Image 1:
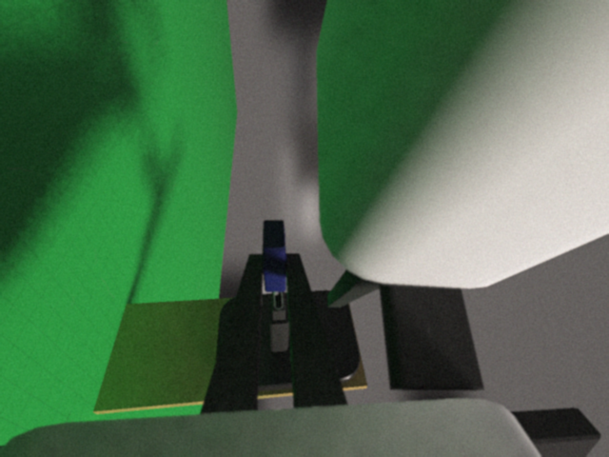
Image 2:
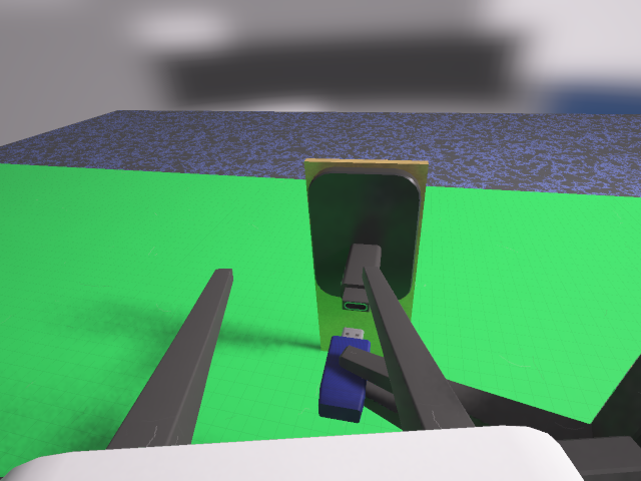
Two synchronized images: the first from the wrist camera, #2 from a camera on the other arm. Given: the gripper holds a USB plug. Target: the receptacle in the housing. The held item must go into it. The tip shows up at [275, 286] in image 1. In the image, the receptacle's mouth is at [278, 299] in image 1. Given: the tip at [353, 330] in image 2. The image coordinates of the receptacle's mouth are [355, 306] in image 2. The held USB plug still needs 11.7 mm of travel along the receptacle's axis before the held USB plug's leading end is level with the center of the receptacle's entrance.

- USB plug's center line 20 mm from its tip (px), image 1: [274, 257]
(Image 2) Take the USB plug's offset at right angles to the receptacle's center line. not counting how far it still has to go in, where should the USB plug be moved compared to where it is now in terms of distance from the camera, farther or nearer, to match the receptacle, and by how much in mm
nearer, 1 mm
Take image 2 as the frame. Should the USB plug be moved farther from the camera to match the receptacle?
No
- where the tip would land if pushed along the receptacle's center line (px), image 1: [275, 300]
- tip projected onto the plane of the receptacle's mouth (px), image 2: [357, 308]
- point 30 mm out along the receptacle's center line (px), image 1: [278, 258]
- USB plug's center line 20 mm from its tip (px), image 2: [345, 375]
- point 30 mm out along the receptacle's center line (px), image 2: [344, 367]
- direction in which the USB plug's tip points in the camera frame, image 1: [-0.05, 0.68, 0.73]
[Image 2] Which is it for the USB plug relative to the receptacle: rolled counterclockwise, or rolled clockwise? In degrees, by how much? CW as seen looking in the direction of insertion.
2° clockwise
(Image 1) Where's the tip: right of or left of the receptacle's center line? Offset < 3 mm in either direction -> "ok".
ok
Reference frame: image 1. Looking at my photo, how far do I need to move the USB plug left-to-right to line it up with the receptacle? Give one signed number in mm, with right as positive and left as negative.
+1 mm
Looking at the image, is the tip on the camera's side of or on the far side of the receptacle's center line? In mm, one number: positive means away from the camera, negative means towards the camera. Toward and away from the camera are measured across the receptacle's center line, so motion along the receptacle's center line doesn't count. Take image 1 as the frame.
-1
